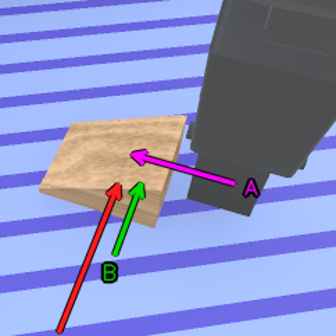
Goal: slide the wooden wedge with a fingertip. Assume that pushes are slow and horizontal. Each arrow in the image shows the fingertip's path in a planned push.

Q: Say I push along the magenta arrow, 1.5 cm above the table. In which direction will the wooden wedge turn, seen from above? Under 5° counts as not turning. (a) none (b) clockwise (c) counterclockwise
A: a

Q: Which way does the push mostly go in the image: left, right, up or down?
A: left

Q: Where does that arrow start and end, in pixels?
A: From [233, 183] to [133, 154]
